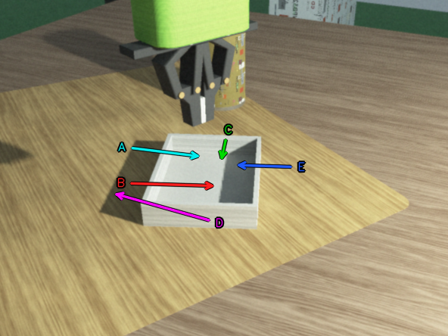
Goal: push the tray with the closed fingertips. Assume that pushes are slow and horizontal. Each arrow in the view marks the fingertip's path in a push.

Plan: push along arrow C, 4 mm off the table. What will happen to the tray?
It slides along with almost no turn.
